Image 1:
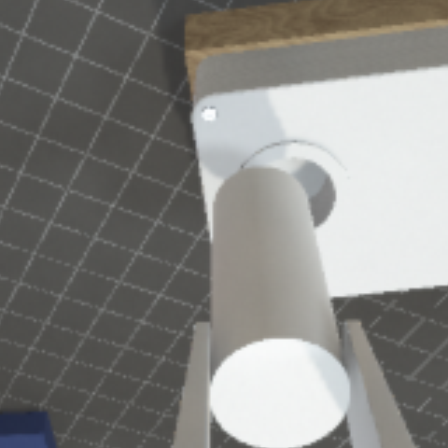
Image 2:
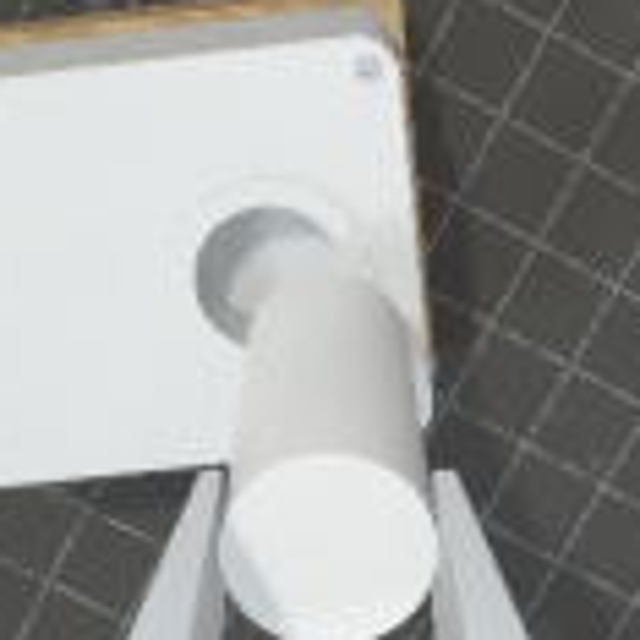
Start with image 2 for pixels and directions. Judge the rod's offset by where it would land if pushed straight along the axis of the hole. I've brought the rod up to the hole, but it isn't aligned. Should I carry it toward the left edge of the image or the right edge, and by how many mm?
The left edge, 10.8 mm

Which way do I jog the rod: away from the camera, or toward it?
toward
